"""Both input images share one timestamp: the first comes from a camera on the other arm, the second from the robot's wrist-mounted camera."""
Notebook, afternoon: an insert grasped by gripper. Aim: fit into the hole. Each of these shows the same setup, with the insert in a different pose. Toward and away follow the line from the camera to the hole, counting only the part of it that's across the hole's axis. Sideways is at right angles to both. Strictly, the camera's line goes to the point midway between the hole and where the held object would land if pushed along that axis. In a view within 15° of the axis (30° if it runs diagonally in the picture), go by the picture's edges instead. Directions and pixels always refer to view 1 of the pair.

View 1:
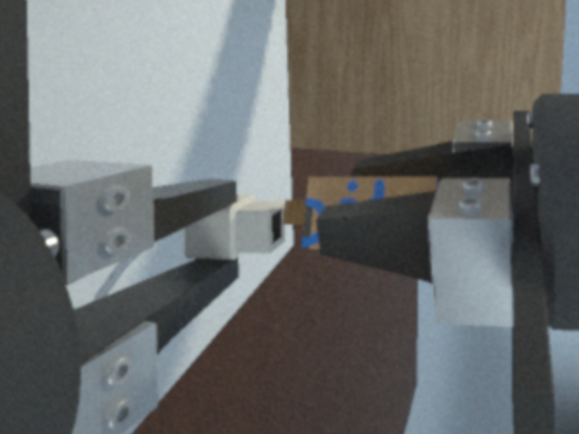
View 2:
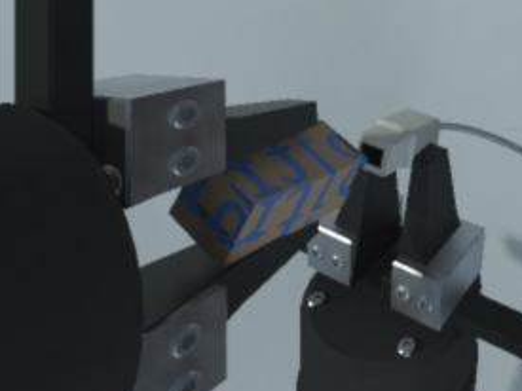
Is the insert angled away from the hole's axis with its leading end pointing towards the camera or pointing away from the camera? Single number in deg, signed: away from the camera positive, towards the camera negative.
-4.6

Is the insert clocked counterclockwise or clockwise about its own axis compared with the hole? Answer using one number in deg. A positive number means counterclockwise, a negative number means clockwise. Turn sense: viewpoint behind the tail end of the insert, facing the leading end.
-18.0

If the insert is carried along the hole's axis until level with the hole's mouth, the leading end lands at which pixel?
(276, 211)

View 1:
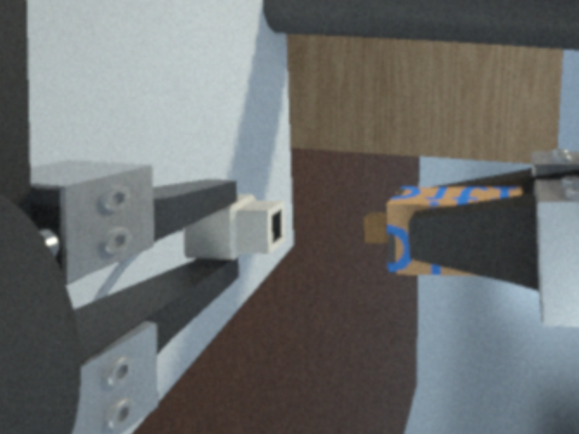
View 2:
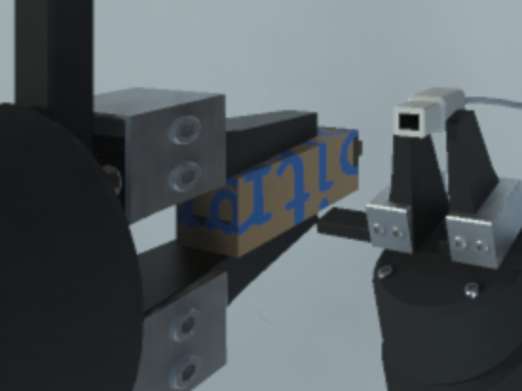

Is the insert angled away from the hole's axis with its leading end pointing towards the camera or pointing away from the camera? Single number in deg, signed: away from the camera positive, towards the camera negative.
0.0

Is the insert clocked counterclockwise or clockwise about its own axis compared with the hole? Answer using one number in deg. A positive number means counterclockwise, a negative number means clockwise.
0.0

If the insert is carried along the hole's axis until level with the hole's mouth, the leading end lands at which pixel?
(276, 226)
